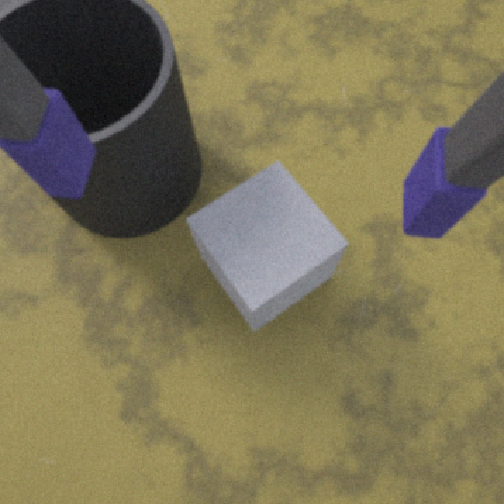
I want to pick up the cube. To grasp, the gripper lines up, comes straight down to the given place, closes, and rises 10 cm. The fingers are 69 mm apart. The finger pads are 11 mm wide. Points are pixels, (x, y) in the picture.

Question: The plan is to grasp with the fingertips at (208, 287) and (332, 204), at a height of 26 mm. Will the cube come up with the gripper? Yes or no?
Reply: Yes
